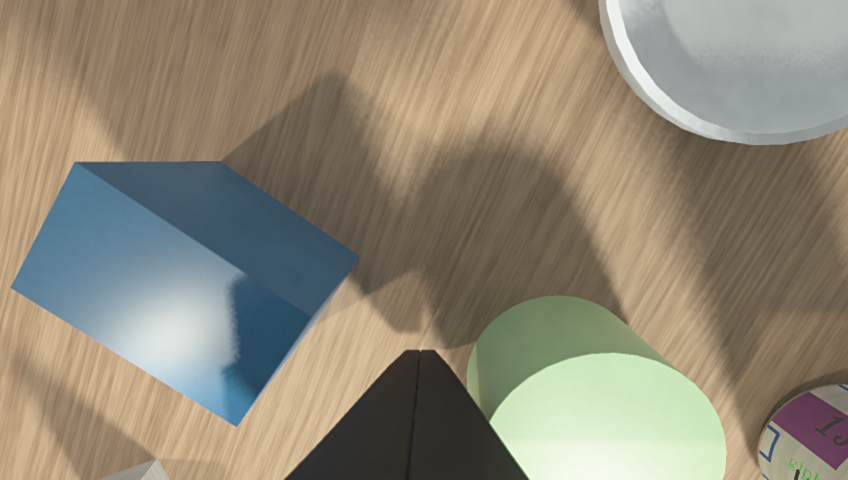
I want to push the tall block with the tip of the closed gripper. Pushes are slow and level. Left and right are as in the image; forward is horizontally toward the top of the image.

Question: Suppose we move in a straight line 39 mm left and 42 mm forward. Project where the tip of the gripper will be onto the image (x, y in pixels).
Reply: (308, 244)

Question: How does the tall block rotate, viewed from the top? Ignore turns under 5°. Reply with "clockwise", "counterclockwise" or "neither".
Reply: counterclockwise

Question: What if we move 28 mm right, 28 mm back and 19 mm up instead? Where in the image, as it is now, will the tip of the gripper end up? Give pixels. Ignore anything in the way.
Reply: (500, 463)

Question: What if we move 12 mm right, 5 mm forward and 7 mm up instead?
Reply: (453, 352)

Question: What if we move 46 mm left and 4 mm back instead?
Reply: (298, 366)

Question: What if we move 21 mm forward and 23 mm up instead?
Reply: (417, 327)

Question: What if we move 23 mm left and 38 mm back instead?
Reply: (360, 446)
